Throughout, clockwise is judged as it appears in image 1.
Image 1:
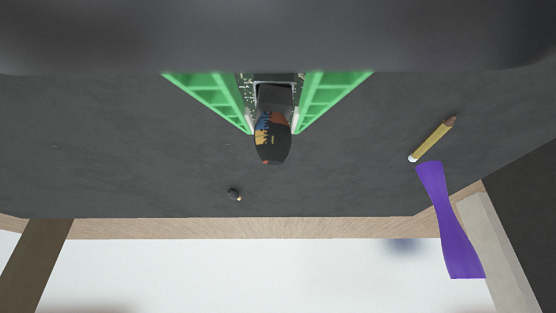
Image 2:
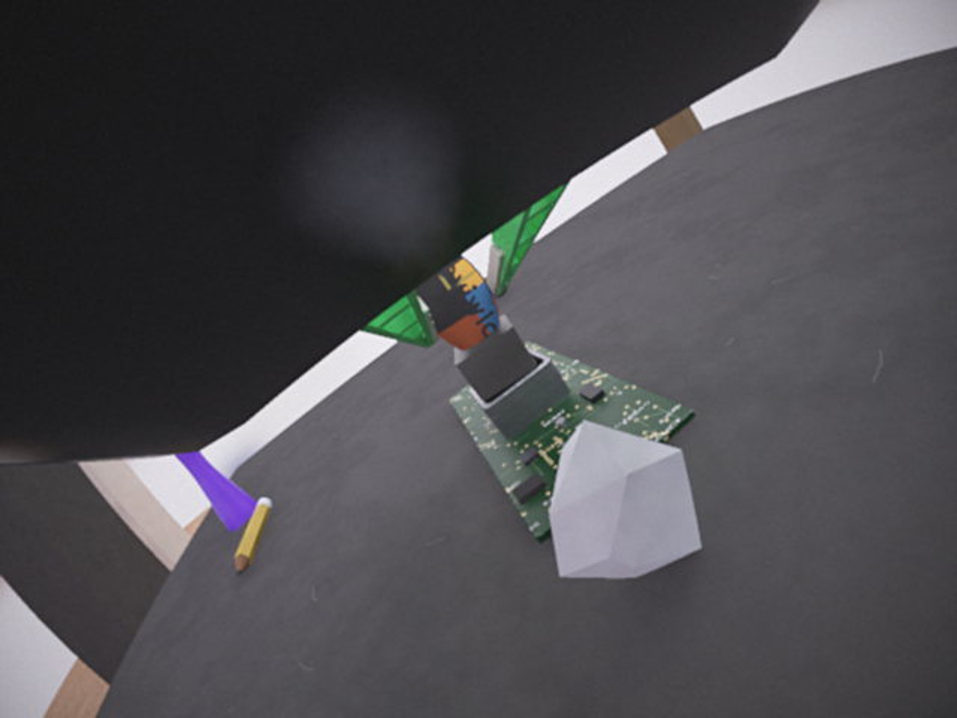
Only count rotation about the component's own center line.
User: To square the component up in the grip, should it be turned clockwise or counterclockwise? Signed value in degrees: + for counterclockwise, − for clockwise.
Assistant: 12
